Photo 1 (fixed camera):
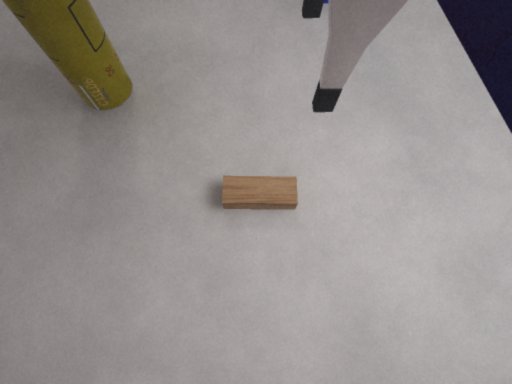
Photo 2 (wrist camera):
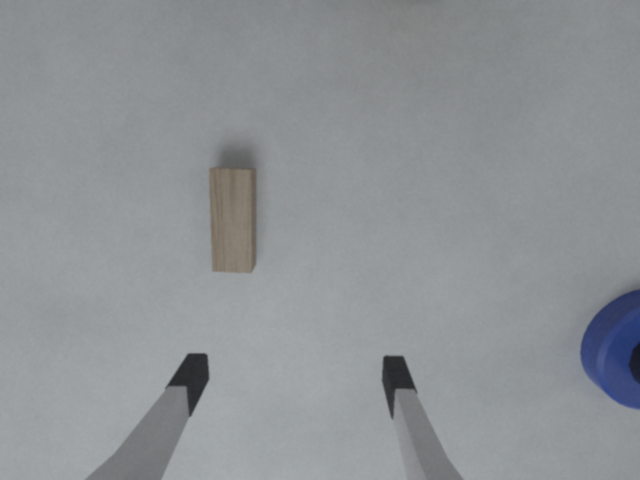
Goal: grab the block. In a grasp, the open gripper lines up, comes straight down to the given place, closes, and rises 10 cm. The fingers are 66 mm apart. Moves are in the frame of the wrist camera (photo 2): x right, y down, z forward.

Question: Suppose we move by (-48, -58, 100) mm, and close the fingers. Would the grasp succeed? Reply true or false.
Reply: true
